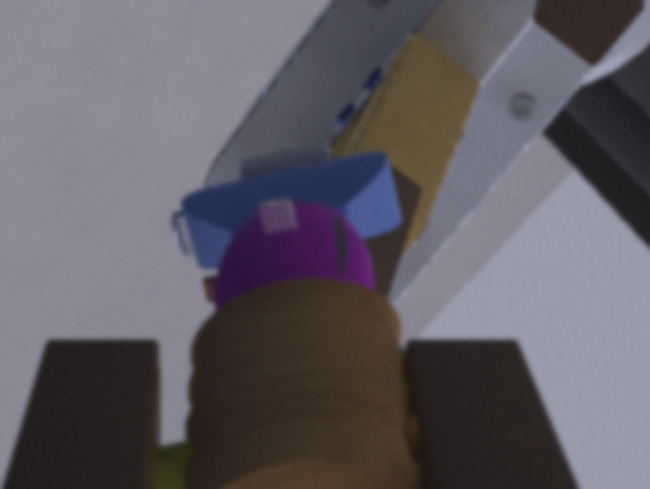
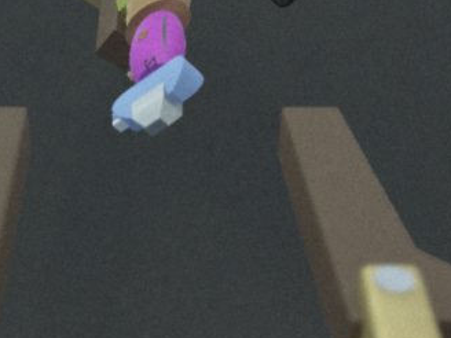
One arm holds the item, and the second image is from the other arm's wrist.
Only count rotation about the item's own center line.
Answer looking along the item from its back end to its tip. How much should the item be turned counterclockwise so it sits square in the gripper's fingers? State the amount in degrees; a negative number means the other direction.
-13.9
